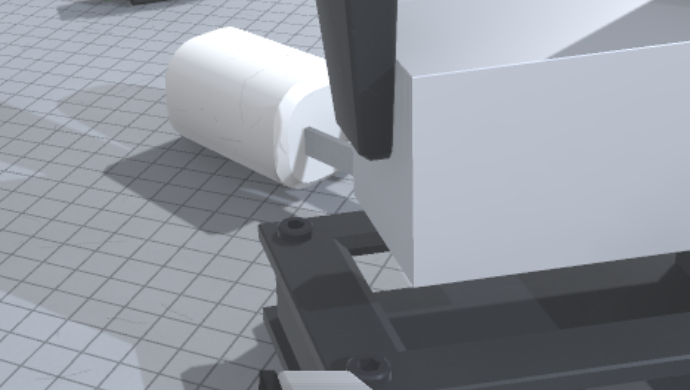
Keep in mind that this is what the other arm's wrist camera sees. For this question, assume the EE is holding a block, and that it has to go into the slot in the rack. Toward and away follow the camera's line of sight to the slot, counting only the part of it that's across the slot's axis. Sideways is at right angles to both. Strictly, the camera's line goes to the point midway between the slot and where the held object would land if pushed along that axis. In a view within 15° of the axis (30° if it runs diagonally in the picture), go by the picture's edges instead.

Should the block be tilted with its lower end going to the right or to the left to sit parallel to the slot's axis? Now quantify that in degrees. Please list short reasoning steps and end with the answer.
Lower end at (542, 217)
30 mm back along its center line: (548, 39)
If it were straight, that would be at (548, 39)
The difference has a component of 0.0 px to the left
At about 7.21 px/mm, that's 0.0 / 7.21 = 0.0 mm
Its top leans asin(0.0 / 30) = 0° that way
Answer: 0°

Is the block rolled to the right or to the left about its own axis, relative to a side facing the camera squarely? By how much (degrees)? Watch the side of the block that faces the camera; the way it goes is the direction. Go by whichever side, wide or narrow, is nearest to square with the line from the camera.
right, 25°

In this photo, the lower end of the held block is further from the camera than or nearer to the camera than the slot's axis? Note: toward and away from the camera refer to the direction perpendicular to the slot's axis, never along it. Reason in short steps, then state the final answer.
Lower end at (542, 217), slot at (534, 266)
Gap along the axis ≈ 10.2 mm
Pushed straight in, it lands at (540, 273)
Its miss has a component of 6.1 px nearer to the camera
Scale that way ≈ 3.26 px/mm
Offset = 6.1 / 3.26 = 1.9 mm
Answer: nearer
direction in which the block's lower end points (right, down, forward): [0.11, 0.93, 0.35]
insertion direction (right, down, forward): [0.11, 0.93, 0.35]
